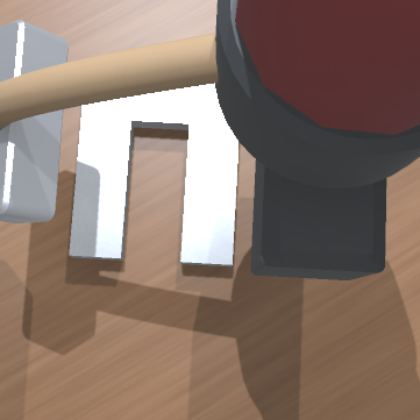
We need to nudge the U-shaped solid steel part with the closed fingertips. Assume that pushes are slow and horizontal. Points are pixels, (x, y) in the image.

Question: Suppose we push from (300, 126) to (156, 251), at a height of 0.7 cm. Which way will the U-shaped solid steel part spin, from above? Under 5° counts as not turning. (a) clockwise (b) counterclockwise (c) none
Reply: a
